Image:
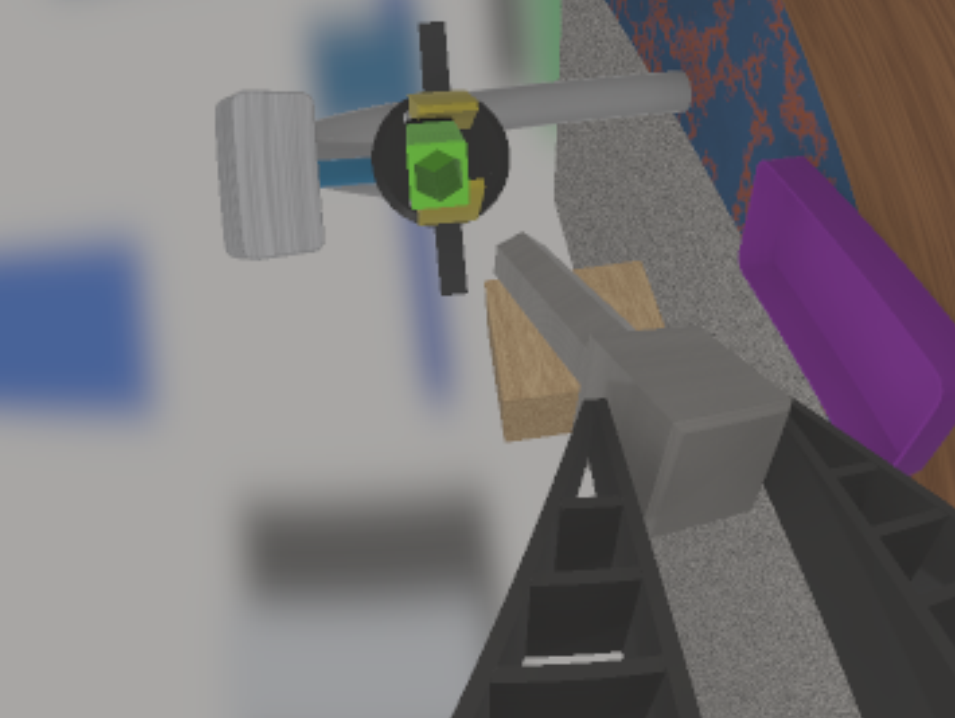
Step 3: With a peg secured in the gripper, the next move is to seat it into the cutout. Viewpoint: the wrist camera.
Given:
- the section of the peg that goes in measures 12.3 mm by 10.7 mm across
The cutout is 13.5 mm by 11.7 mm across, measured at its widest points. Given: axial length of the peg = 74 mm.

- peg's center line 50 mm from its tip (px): (627, 376)
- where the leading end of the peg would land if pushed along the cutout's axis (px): (498, 217)
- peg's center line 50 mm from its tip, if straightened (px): (582, 386)
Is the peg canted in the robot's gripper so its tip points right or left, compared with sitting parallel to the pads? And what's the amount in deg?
left, 16 deg
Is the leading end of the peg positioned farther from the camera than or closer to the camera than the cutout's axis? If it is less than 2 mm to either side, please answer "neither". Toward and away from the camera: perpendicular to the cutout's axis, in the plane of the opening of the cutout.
farther
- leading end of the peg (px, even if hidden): (518, 258)
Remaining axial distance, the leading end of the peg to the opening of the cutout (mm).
Unclear when looking along the axis: probably 14 to 31 mm. A side view would help.
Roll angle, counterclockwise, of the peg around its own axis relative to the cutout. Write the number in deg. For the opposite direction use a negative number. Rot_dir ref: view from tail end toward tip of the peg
-9
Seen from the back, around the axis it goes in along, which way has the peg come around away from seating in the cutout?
Clockwise
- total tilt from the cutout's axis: 8 deg
